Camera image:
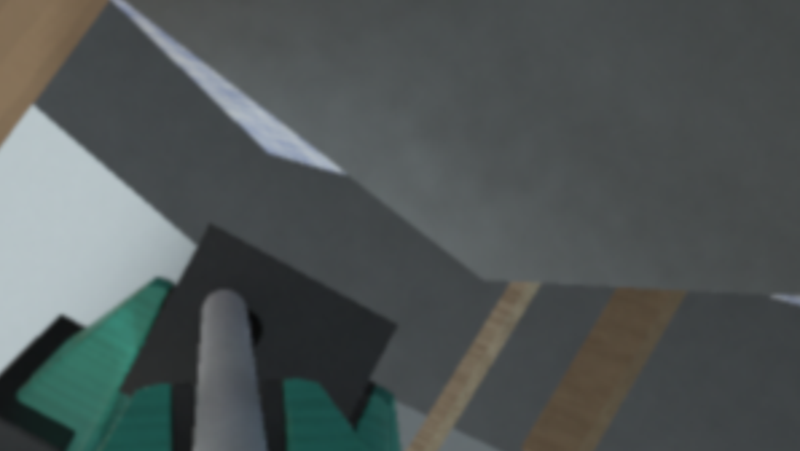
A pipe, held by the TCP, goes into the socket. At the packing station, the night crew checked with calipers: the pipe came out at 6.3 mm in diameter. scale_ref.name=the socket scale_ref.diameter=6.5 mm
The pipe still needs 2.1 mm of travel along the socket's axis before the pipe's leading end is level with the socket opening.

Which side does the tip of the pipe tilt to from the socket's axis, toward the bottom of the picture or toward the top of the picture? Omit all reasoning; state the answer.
up

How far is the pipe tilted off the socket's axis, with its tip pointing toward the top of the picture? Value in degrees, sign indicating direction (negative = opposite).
11

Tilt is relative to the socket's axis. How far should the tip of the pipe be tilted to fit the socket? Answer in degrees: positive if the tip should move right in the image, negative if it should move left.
+5°

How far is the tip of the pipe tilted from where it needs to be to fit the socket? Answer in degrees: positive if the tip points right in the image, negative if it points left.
-5°

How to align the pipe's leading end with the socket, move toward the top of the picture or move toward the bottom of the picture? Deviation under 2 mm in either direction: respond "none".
down

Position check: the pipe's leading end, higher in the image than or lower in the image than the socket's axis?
higher

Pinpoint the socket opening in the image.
(240, 329)

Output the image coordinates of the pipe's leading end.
(224, 311)

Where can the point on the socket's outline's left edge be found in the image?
(218, 329)

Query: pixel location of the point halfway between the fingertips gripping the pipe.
(227, 389)

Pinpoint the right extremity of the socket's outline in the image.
(262, 329)

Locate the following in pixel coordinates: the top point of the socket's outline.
(240, 307)

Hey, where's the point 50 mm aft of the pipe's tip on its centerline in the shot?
(227, 386)

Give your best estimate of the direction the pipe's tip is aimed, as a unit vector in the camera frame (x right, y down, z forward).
[-0.01, -0.06, 1.00]

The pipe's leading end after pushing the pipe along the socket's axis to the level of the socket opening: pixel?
(225, 311)
